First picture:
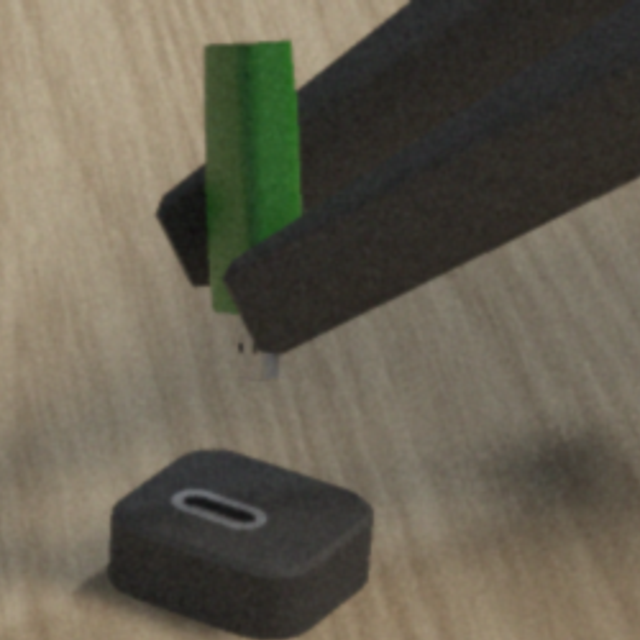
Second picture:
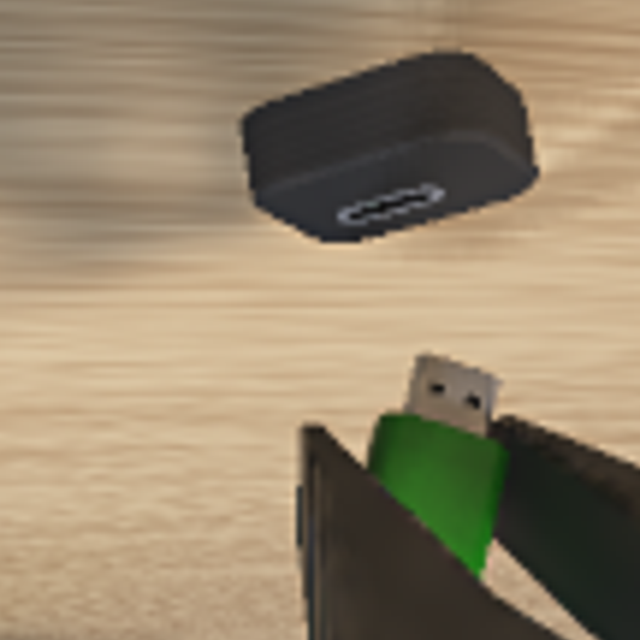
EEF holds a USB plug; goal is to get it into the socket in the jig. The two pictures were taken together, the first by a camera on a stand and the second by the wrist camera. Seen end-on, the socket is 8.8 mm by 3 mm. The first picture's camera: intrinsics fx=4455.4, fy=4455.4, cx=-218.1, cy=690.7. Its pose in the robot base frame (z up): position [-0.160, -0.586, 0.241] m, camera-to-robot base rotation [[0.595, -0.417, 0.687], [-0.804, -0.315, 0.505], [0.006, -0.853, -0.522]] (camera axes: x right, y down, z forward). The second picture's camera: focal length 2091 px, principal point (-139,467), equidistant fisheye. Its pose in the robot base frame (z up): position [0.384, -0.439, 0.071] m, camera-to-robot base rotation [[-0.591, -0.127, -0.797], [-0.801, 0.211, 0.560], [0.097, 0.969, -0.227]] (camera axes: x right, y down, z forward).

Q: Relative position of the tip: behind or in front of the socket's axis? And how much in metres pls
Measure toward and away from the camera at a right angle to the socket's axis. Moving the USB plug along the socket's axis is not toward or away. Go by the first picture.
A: In front, 0.0019 m
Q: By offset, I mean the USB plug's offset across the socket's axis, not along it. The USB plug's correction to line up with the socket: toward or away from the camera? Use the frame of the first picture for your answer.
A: Away
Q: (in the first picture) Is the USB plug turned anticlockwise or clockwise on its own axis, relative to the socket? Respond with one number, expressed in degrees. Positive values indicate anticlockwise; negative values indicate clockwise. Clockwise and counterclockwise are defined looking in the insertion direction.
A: -35.6
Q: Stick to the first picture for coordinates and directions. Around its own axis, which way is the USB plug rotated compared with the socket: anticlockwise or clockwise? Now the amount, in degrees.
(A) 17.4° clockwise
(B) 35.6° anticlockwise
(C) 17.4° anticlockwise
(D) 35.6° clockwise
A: D
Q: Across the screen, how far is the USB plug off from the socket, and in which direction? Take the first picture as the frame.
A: 3.4 mm to the right
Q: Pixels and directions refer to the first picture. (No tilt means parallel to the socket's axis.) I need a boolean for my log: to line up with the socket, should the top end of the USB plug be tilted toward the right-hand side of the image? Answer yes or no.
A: yes
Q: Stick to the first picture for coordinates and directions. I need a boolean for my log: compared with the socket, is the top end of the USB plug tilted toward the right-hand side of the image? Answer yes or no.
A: no
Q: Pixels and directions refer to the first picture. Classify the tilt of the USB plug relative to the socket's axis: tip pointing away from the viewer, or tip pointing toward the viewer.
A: Toward
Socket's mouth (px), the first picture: (219,509)
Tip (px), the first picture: (260,379)
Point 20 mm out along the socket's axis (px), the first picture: (230,343)
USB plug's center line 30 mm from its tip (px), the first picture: (249,90)
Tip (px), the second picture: (458,367)
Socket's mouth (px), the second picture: (390,204)
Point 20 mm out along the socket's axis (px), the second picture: (425,408)
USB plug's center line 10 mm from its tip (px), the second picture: (435,466)
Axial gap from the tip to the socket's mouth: 0.0170 m
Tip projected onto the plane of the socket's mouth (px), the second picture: (427,194)
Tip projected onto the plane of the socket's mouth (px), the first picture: (250,520)
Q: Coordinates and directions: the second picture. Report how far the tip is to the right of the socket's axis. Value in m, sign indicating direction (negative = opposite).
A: 0.0037
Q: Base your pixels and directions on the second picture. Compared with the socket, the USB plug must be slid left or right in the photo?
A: Left
